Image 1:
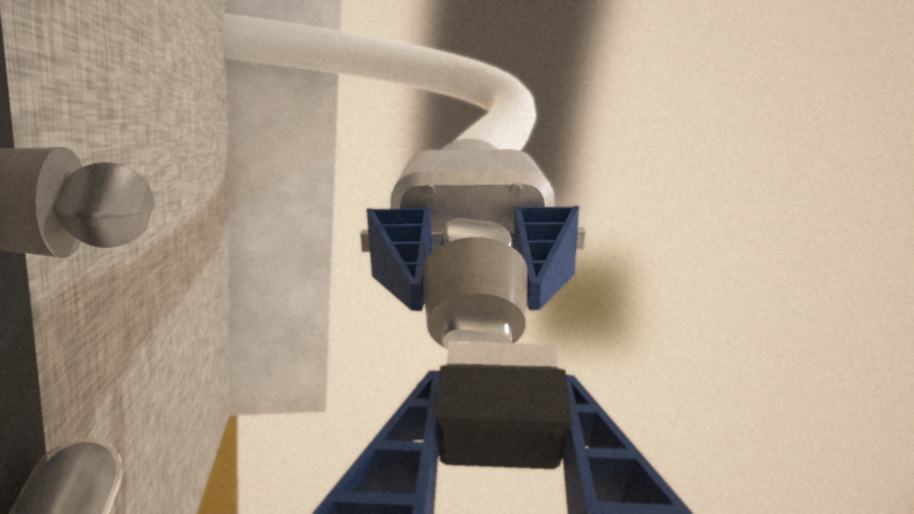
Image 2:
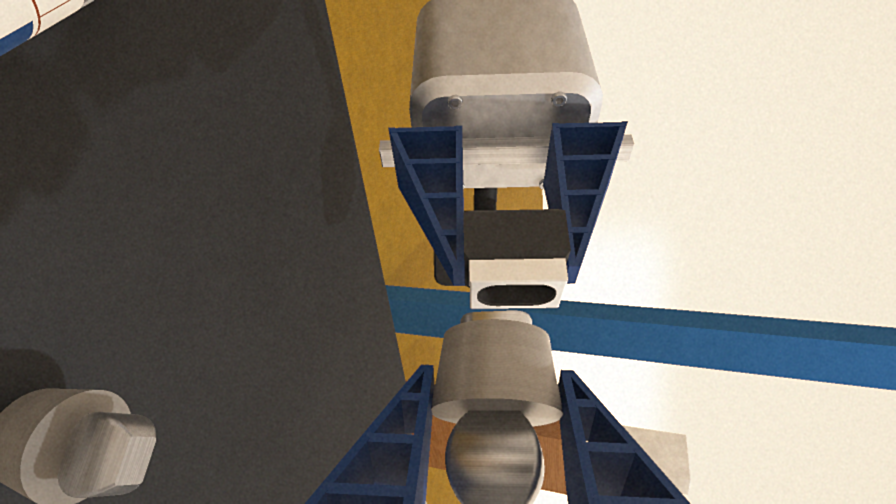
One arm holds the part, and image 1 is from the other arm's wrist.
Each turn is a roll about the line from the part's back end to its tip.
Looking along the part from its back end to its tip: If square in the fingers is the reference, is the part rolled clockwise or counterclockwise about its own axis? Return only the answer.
Counterclockwise
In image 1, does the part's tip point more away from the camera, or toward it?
Toward
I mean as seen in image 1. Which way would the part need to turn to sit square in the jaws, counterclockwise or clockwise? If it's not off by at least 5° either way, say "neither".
Counterclockwise
